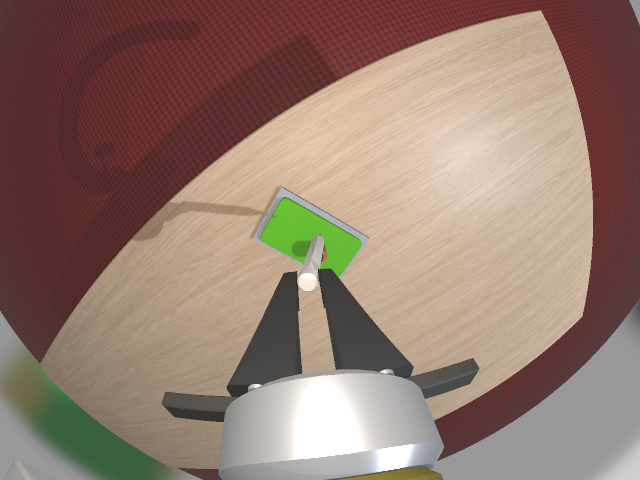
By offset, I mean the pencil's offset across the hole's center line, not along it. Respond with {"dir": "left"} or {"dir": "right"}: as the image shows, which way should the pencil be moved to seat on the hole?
{"dir": "left"}
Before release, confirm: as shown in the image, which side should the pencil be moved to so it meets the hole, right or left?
Left
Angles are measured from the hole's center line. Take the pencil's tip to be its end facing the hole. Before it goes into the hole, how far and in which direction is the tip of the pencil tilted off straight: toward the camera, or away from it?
8° away from the camera
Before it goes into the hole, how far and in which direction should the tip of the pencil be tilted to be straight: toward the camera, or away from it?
8° toward the camera
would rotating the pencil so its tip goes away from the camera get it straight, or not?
no
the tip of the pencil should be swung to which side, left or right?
left
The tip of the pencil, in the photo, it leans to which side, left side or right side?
right
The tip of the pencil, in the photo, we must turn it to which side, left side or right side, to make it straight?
left
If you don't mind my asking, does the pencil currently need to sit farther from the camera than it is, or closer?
farther
